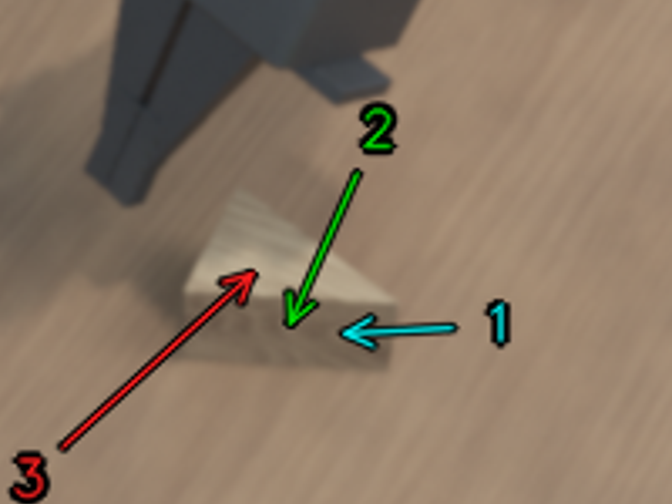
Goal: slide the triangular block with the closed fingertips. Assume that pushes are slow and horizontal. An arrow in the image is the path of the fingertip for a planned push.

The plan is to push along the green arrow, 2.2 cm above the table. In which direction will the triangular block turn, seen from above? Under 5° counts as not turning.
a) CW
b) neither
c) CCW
a
